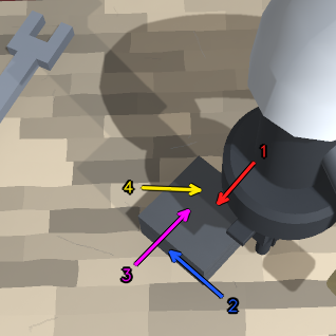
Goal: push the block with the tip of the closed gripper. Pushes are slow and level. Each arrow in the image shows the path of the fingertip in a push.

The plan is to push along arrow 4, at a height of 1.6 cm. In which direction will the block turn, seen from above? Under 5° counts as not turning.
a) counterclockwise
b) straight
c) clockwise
c
